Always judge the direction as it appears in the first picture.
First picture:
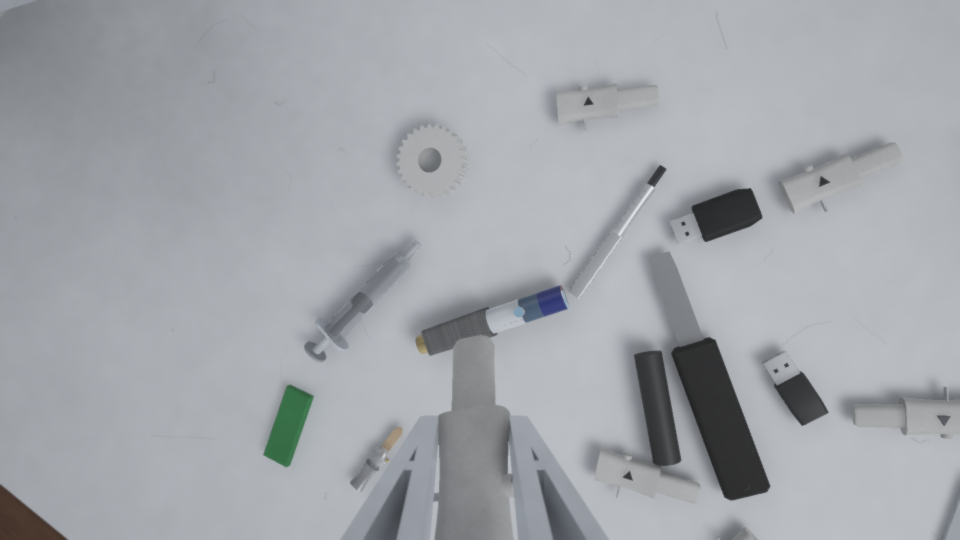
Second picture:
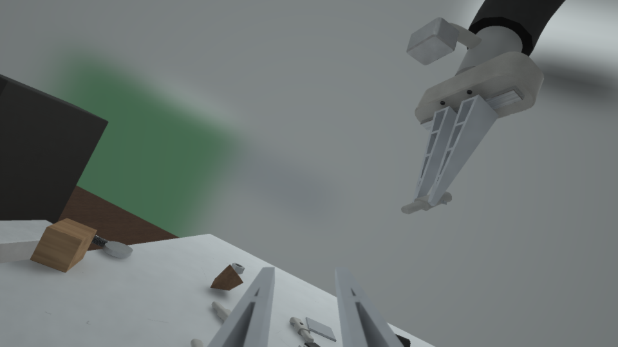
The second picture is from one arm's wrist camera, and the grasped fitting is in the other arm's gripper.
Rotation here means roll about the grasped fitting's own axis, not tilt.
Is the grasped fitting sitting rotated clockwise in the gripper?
no

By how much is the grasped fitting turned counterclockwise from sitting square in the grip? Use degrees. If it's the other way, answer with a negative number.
20.7

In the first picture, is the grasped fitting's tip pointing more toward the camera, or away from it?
away
